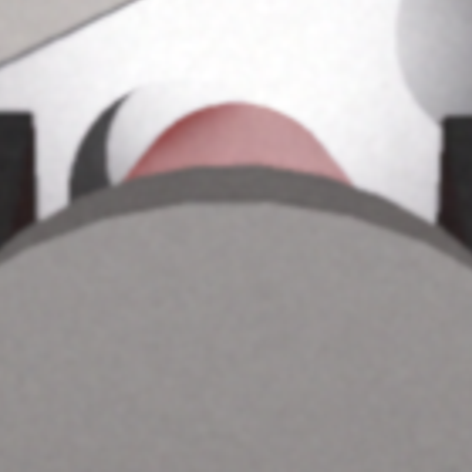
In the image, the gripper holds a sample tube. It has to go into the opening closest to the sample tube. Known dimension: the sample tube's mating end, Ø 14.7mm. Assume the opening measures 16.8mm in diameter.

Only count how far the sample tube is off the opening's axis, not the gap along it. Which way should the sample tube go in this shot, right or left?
It should go left.
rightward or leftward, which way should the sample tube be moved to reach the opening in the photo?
leftward
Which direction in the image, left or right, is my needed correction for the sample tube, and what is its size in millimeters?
Left, 3.9 mm
